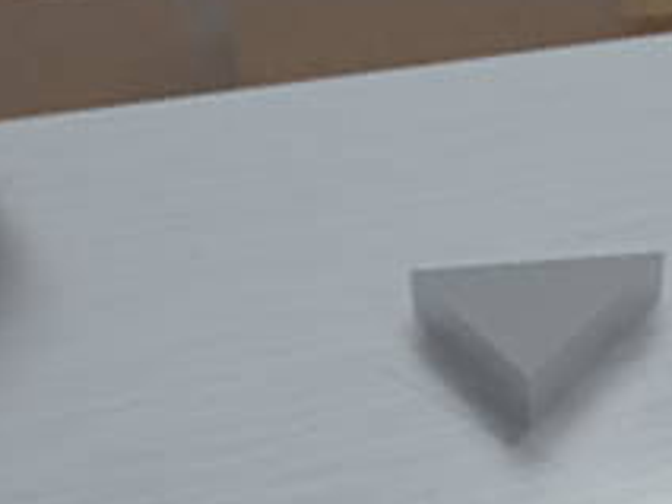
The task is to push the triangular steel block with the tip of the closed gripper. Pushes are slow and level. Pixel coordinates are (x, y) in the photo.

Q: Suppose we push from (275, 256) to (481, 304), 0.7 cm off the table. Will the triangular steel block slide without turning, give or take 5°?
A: Yes
